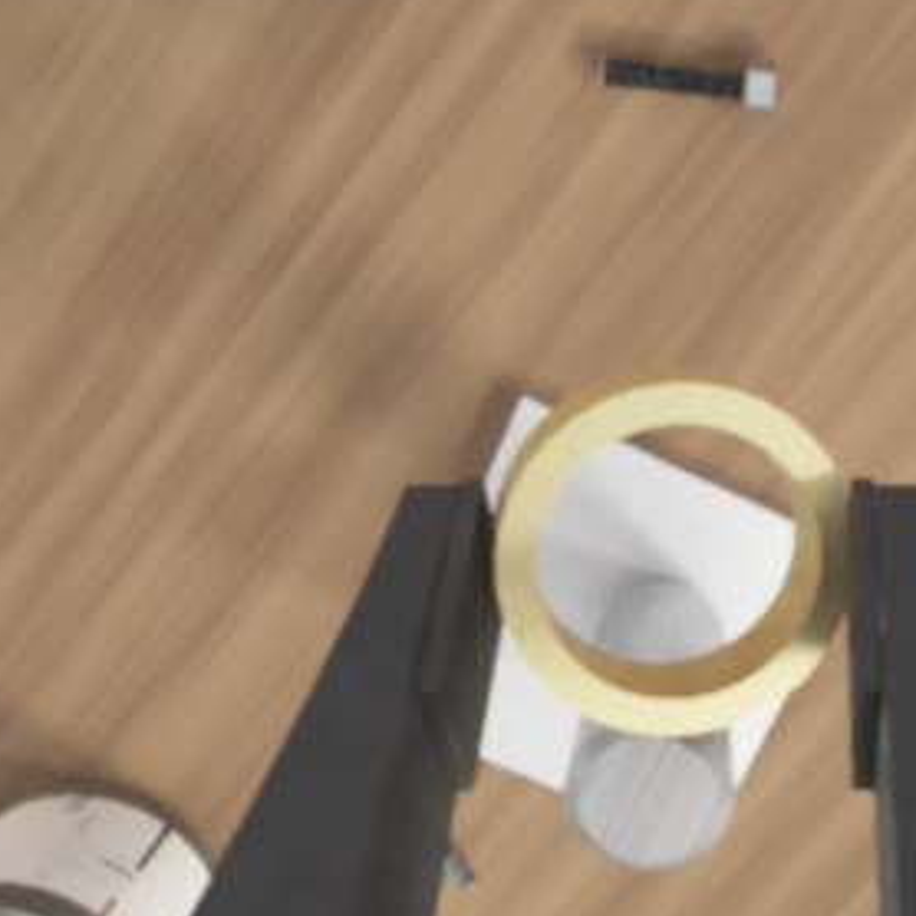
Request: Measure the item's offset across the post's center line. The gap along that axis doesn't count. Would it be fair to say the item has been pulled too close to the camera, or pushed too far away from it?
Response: pulled
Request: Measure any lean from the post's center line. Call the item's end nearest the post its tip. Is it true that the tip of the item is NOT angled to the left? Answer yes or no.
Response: no
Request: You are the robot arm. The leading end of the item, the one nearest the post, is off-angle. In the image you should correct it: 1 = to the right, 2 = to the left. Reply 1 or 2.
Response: 1
